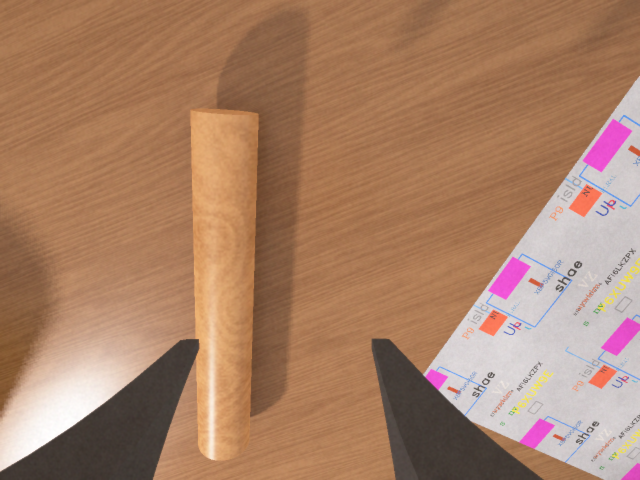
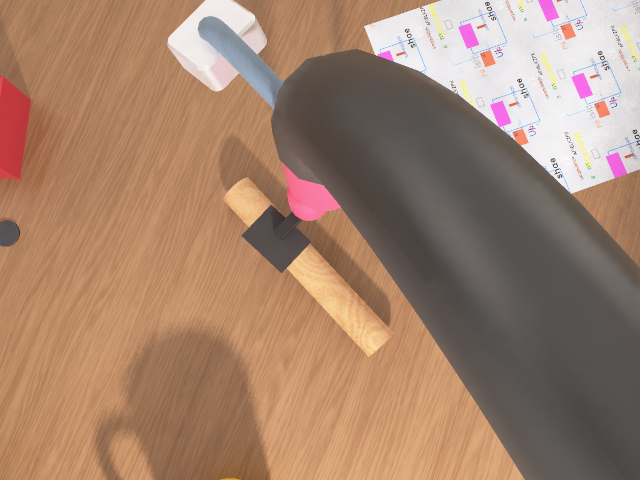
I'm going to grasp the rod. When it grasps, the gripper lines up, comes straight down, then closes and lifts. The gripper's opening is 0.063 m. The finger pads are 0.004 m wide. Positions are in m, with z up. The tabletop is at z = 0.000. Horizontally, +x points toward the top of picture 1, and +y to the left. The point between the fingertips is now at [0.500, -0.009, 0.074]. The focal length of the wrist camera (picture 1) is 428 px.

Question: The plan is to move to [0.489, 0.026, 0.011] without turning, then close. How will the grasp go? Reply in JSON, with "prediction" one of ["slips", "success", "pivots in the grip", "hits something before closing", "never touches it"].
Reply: {"prediction": "success"}
